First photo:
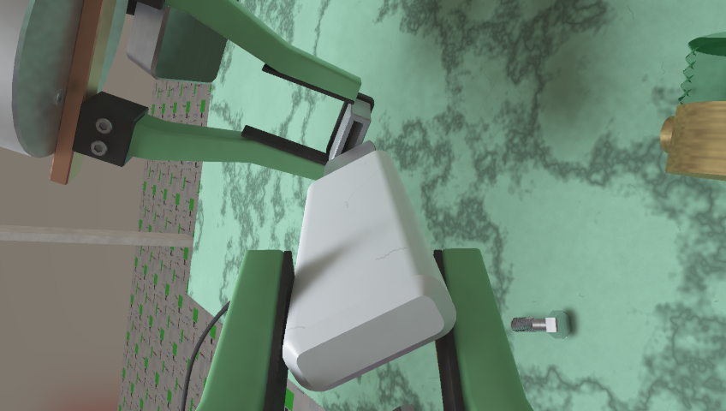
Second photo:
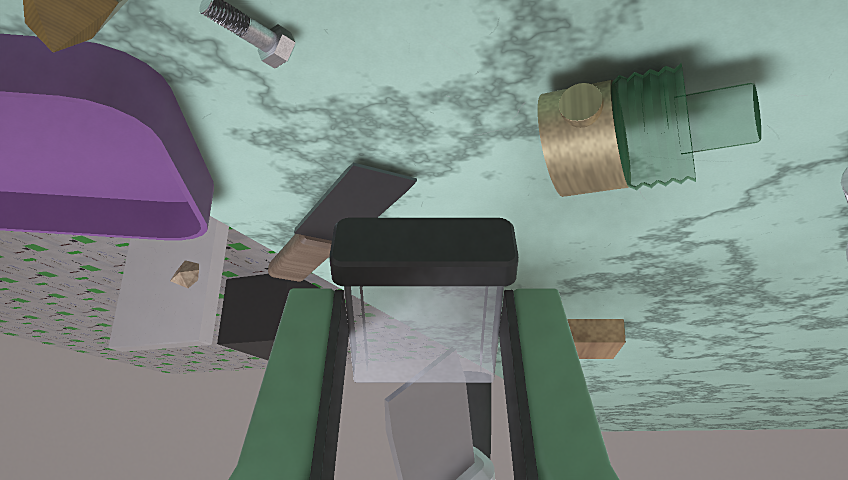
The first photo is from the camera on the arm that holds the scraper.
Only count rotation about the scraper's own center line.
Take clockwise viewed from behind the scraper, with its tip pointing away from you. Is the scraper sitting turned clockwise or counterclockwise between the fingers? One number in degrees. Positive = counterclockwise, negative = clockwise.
+27
